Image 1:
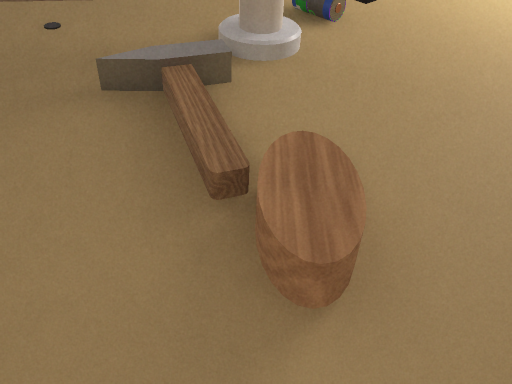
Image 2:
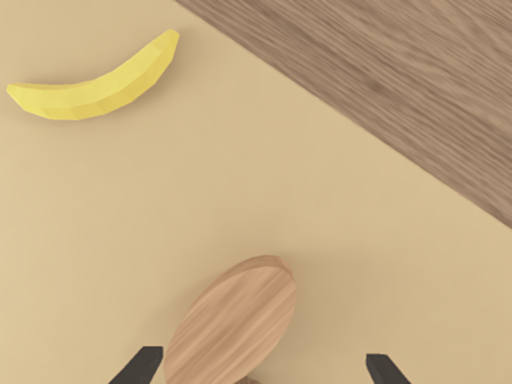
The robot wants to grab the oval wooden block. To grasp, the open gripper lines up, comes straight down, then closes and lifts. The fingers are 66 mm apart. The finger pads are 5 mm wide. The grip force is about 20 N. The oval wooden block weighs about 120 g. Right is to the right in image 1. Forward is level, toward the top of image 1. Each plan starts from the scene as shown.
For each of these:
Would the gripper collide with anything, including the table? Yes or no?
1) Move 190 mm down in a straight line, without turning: Yes
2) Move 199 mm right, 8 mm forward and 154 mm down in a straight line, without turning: Yes
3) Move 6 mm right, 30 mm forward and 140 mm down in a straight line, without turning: Yes
